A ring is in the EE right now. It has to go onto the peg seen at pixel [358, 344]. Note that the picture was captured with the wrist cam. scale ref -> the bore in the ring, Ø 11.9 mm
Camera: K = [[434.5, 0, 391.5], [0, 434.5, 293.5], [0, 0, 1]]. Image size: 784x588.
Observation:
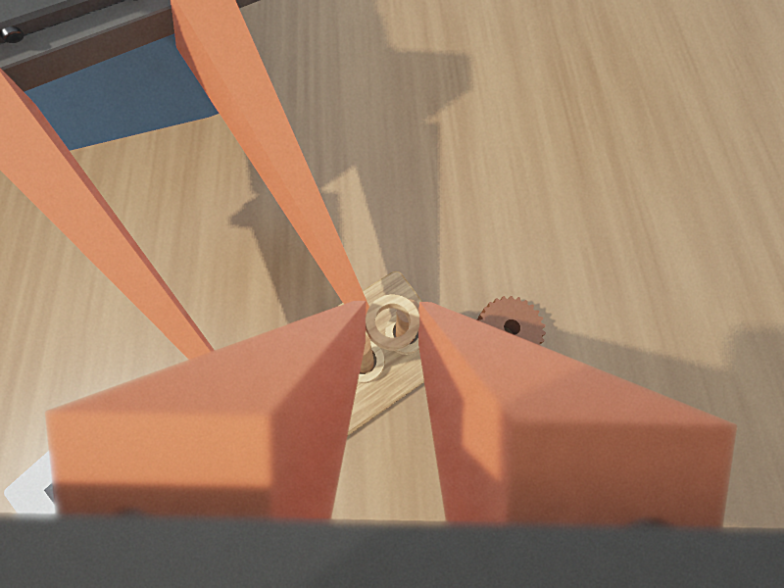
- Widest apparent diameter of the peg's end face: 25 px
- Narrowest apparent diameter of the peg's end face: 24 px
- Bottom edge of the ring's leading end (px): (391, 350)
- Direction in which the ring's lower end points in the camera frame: [-0.07, 0.34, 0.94]
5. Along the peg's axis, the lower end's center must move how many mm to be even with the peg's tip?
Unclear when looking along the axis: about 0 to 12 mm. A look from the side would help.
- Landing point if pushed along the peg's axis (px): (391, 331)
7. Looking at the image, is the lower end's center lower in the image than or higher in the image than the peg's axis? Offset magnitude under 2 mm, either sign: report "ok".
Higher
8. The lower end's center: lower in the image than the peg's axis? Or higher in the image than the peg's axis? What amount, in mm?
4.7 mm higher
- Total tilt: 3.9 deg
